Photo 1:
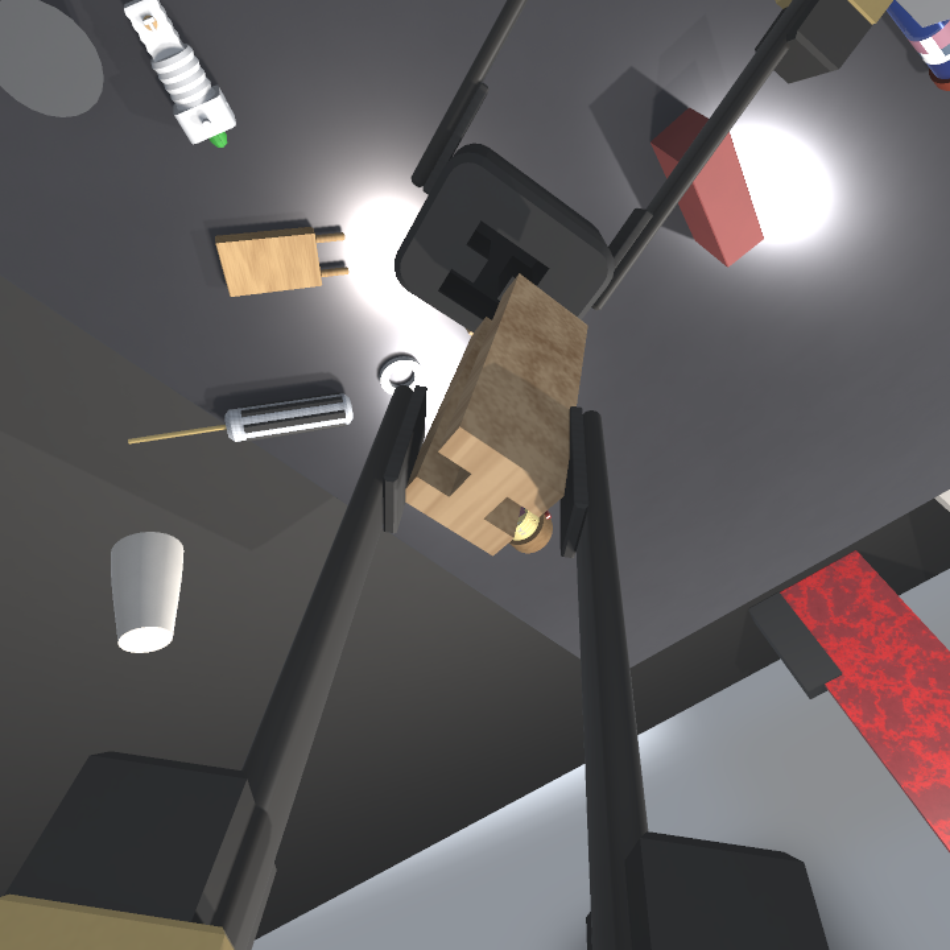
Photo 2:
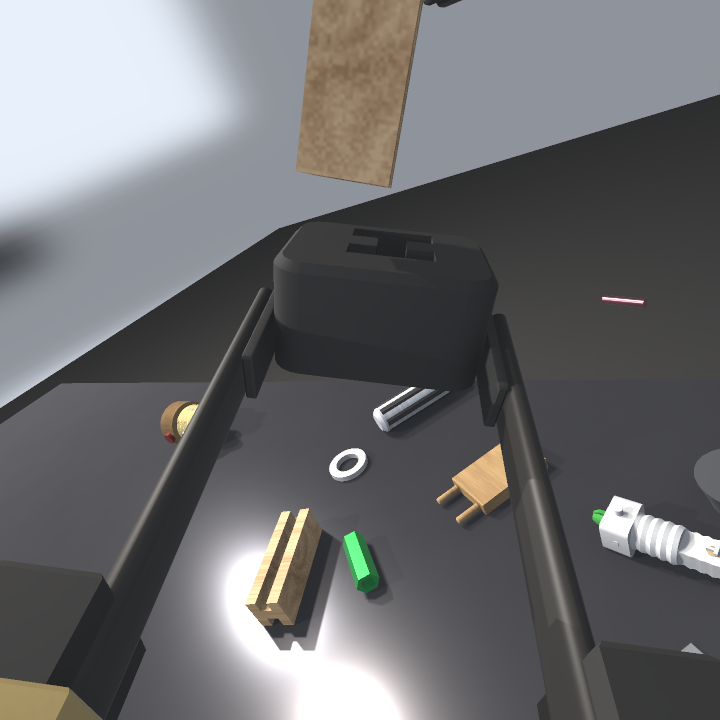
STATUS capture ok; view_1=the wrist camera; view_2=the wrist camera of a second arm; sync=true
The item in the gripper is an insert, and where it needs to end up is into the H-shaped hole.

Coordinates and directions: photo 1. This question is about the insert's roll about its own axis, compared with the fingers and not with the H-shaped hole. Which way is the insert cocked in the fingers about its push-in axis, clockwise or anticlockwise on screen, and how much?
clockwise, 28°
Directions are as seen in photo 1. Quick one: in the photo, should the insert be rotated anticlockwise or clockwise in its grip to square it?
It should be rotated anticlockwise in its grip.
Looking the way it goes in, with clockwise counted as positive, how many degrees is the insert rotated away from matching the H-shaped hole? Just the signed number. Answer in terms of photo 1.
+2
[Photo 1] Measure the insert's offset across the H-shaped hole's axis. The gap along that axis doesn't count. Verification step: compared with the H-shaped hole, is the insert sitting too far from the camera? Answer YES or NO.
YES
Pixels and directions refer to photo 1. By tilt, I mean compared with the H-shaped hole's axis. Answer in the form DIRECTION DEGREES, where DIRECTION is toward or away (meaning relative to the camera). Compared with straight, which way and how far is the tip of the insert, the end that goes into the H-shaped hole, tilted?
toward 7
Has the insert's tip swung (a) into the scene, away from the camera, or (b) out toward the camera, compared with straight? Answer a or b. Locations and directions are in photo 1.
b
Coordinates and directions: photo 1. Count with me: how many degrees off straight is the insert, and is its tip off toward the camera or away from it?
7 degrees, toward the camera.
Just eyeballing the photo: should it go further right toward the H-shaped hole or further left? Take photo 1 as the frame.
It should go further left.
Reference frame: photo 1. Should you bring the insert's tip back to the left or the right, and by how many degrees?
The left, 9°
